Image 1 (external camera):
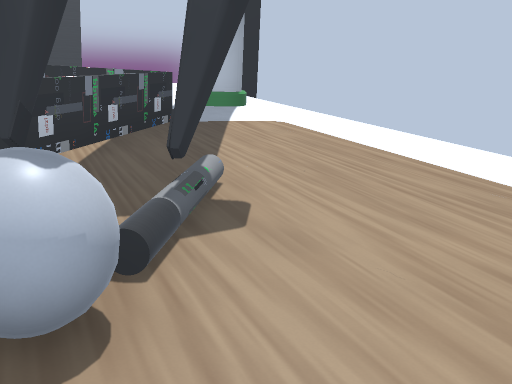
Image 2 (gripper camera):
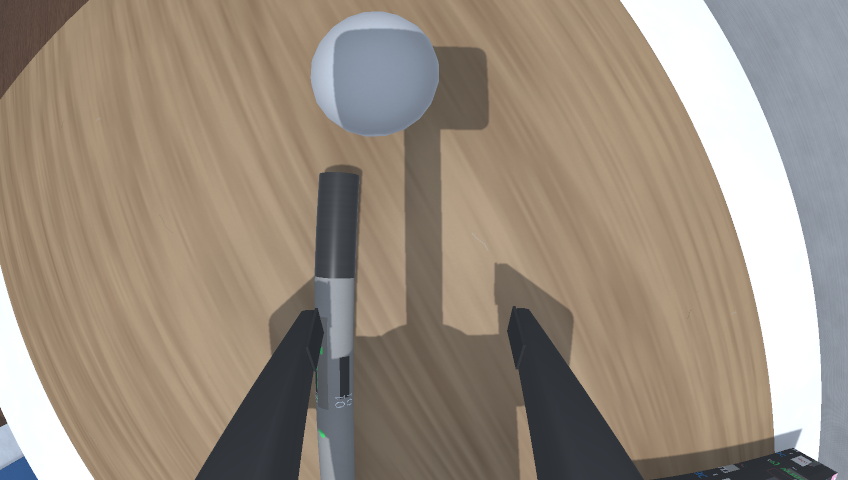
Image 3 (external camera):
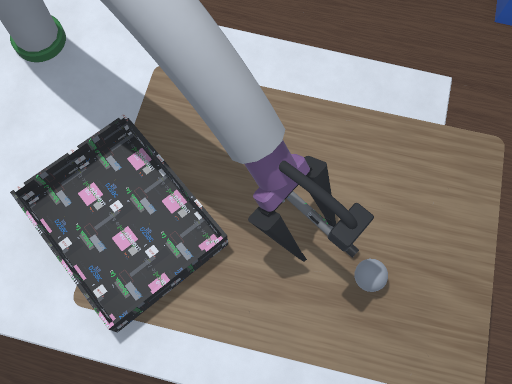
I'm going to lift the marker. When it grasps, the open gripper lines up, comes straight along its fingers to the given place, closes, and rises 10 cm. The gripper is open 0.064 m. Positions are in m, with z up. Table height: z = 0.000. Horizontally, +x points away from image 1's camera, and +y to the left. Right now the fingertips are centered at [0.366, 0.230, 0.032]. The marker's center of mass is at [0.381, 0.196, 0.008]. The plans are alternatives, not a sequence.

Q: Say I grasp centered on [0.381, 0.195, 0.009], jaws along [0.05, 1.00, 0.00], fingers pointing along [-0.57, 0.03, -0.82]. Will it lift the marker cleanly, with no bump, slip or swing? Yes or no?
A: Yes

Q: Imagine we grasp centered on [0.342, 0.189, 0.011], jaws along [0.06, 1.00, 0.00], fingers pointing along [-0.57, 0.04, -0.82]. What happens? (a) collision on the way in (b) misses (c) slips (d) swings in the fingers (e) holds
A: e

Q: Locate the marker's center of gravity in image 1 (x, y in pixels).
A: [179, 198]

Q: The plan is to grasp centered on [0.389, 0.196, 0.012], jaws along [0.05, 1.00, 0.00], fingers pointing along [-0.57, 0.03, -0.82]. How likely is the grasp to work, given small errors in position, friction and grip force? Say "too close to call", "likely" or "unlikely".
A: likely

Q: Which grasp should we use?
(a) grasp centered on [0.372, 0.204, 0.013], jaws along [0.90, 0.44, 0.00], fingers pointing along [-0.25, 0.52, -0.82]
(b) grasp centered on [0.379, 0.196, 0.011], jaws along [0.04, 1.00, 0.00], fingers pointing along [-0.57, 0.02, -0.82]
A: (b)

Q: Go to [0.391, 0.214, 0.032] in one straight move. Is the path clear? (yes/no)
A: yes

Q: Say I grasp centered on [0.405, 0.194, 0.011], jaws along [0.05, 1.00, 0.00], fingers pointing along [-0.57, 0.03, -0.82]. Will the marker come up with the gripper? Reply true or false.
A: true

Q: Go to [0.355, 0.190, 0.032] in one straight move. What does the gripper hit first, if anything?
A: Nothing

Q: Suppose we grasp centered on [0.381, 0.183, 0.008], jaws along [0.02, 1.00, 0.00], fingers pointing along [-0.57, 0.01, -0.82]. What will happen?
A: It's held firmly, and lifts cleanly.

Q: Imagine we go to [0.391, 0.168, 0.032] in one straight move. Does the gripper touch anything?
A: No
